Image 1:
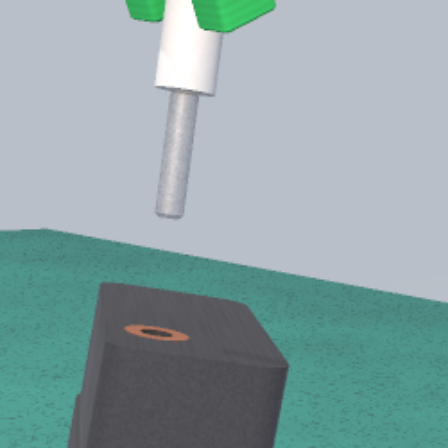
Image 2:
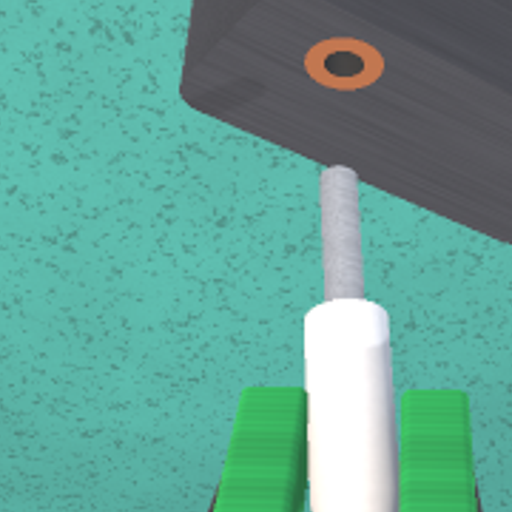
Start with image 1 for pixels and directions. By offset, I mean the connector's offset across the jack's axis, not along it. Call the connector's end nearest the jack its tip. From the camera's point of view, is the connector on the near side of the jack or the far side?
The near side.
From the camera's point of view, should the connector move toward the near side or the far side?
Toward the far side.
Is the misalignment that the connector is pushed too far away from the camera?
No
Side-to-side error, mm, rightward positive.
-1.2 mm
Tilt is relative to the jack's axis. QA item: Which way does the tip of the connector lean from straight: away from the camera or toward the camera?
The tip leans 5° toward the camera.
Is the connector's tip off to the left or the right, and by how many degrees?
The right, 3°
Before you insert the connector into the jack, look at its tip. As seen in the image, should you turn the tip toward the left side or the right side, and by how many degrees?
The left side, 3 degrees
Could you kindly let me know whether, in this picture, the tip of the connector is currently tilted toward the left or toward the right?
The tip is tilted toward the right.
